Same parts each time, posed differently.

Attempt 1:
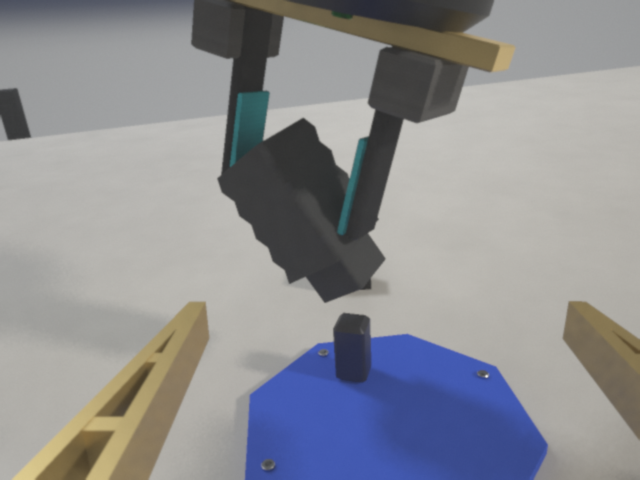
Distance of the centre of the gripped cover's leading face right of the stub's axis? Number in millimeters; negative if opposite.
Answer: 2

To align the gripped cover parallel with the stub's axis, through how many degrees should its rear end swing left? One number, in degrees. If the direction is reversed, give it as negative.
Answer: -32

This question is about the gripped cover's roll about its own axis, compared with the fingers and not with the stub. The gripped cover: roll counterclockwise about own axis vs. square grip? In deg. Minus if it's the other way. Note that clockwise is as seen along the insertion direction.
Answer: 7

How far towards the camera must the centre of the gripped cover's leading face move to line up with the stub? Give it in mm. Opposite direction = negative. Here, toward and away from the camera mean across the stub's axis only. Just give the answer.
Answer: -1

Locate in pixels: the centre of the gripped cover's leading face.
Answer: [355, 281]

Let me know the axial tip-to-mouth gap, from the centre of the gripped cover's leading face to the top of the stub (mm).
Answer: 16 mm

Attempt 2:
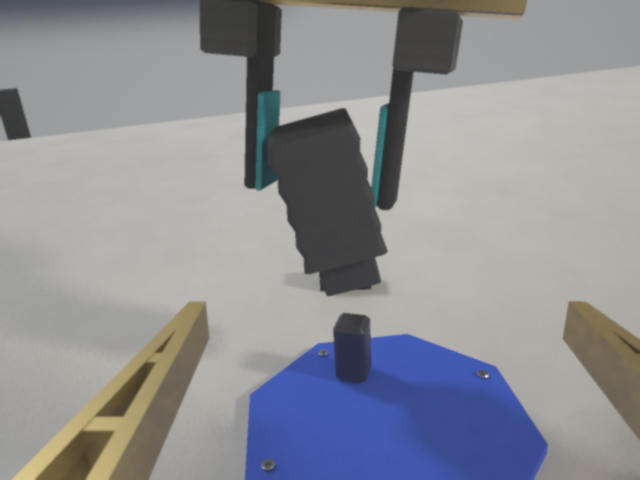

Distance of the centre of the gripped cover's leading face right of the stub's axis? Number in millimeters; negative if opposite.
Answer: 1

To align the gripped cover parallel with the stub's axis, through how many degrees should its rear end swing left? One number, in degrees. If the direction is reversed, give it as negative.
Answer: -11

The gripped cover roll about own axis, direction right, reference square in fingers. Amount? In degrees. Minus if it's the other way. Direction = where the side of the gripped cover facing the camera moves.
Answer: 21

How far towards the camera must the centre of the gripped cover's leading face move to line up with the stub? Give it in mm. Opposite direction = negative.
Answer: 3

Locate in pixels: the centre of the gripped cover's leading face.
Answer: [351, 276]

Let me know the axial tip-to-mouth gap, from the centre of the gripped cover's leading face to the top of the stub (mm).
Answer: 15 mm
